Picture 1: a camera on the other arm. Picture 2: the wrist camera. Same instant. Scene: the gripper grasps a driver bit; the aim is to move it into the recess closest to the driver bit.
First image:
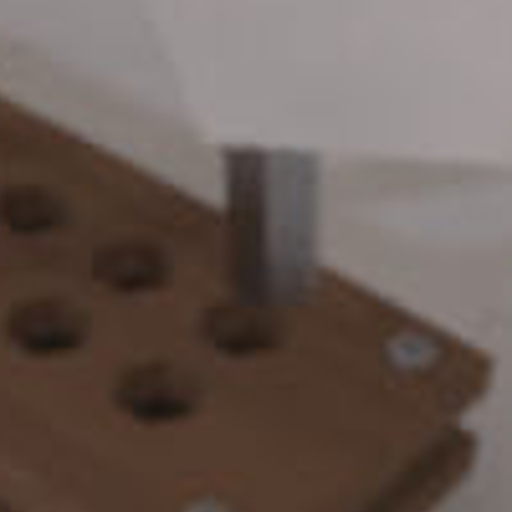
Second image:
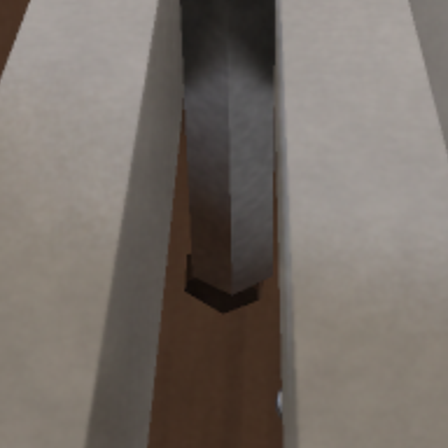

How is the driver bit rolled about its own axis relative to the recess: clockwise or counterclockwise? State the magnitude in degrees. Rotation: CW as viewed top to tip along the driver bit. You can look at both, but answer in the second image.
counterclockwise, 1.1°
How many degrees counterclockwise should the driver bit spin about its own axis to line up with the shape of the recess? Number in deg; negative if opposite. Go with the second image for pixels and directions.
-1.1
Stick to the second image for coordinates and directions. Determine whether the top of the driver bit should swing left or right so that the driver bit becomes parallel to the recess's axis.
right
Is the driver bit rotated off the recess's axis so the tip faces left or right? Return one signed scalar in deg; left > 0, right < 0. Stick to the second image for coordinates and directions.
-7.3
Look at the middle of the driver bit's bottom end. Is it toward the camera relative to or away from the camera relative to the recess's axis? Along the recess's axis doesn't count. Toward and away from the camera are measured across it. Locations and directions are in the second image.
toward
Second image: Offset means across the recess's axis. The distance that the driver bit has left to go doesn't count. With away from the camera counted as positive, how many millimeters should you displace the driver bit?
3 mm
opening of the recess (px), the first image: [242, 326]
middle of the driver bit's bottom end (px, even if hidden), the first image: [274, 283]
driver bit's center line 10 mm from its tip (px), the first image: [273, 197]
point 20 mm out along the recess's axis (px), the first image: [256, 142]
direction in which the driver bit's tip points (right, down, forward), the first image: [0.11, 0.64, 0.76]
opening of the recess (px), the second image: [224, 276]
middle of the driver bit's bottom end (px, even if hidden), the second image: [232, 260]
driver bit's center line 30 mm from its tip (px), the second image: [228, 30]
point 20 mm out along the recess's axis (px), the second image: [250, 141]
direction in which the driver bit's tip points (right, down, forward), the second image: [0.00, 0.73, 0.68]
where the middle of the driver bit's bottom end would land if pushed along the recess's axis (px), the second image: [224, 302]
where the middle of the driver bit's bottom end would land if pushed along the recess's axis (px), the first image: [268, 340]
